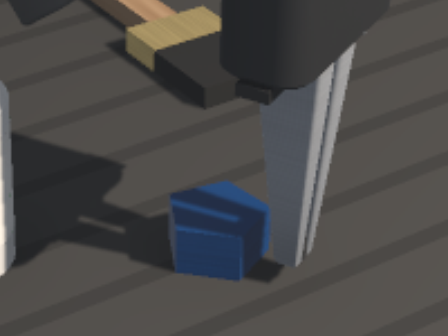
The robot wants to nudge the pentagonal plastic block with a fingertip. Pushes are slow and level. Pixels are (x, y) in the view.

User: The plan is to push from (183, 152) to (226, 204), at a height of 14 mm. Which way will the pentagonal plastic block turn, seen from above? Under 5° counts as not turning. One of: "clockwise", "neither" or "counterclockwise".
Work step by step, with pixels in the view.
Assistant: In the view, it goes mostly down.
The center of mass is at (216, 230). Projected to the push's height, it's at (216, 225).
The push's line passes right of the center of mass.
Pushing down, right of the center of mass, turns it clockwise.
Answer: clockwise
